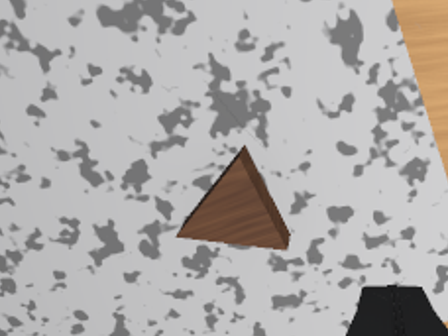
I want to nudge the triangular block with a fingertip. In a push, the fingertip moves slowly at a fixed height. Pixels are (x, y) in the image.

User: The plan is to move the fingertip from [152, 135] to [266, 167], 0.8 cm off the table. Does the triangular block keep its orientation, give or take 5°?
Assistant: No
